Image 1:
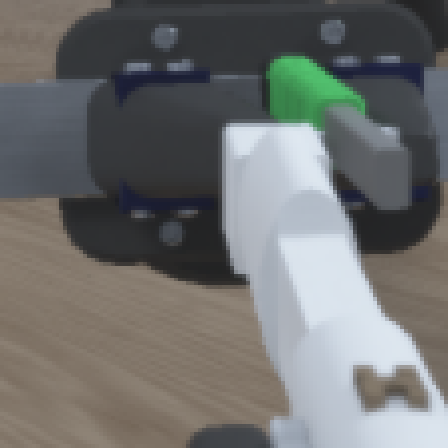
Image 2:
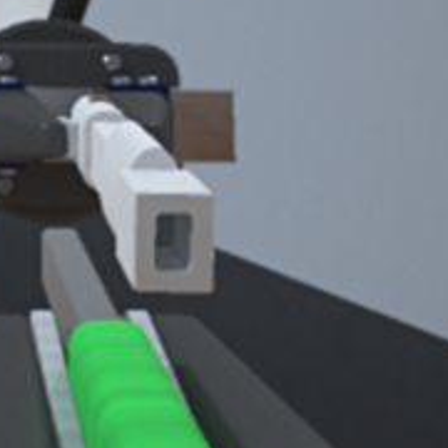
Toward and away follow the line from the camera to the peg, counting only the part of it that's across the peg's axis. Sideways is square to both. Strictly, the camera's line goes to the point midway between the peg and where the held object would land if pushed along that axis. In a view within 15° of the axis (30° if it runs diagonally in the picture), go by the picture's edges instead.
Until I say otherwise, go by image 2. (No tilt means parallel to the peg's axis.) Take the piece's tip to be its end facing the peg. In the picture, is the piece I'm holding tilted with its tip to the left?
Yes
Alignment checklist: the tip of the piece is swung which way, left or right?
left
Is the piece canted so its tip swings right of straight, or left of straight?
Left
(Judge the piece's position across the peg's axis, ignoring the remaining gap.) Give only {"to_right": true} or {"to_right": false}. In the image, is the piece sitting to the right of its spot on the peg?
{"to_right": true}
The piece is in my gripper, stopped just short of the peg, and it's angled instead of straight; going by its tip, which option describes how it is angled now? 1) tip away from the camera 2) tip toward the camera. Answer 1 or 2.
2
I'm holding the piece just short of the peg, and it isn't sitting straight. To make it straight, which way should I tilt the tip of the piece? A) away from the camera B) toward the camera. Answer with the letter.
A
